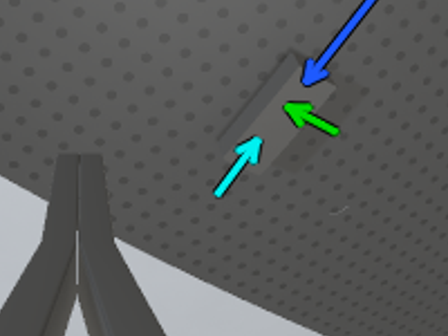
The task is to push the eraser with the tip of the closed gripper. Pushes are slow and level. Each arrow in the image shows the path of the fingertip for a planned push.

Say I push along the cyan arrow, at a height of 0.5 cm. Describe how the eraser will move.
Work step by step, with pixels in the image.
The push goes from [218, 193] to [256, 141].
In the image, it goes mostly up.
The center of mass is at [275, 116].
The push's line passes through the center of mass.
Pushing up, through the center of mass, slides it with almost no turn.
Answer: It slides along with almost no turn.
